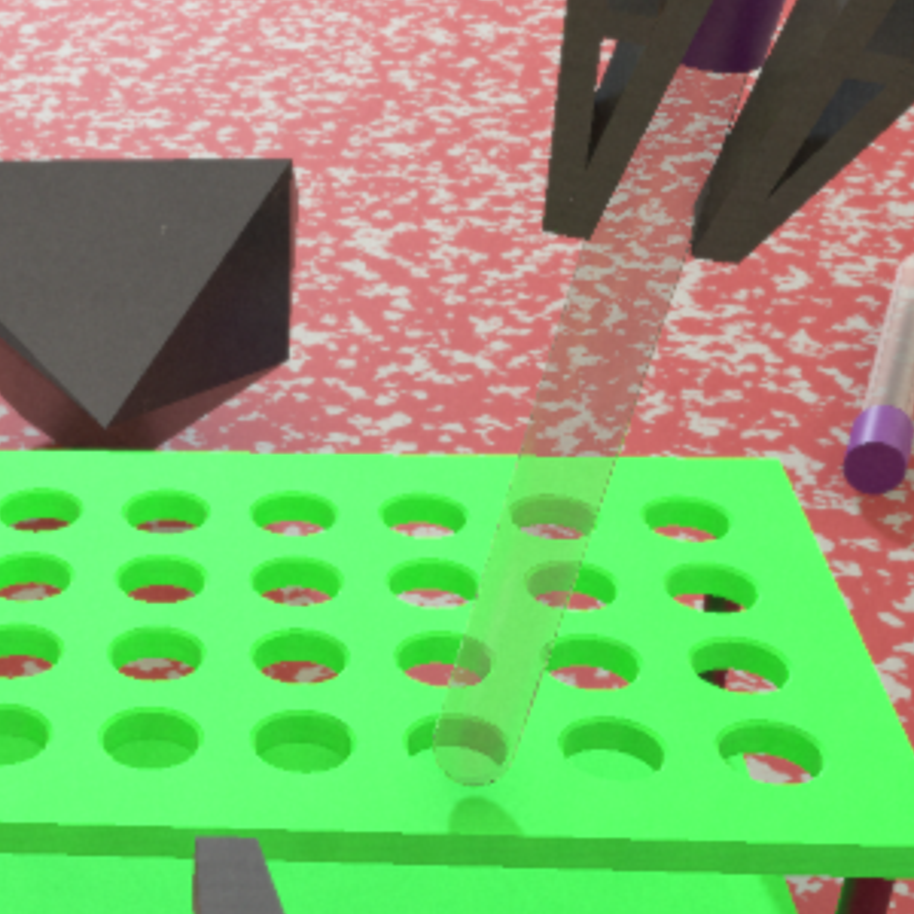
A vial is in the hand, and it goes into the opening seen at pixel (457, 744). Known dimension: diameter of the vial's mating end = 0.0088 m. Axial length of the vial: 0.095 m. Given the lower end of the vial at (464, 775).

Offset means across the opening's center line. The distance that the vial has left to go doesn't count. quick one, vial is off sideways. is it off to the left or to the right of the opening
to the right
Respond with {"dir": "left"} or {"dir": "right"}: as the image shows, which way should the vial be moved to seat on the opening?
{"dir": "left"}
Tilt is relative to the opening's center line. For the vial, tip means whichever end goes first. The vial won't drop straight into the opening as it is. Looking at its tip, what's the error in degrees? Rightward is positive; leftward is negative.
-9°
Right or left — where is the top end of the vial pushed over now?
It is pushed over to the right.
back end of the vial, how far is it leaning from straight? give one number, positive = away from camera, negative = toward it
-3°
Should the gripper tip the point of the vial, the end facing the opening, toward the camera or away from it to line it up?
Toward the camera
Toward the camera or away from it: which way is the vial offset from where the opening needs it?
Toward
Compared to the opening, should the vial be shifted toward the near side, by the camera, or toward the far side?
Toward the far side, 7.3 mm.
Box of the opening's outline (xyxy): [407, 715, 507, 773]
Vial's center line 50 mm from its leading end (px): (596, 368)
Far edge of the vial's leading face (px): (465, 763)
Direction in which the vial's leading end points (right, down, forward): [-0.11, 0.77, 0.62]
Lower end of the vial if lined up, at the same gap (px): (458, 734)
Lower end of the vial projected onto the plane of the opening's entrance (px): (463, 784)
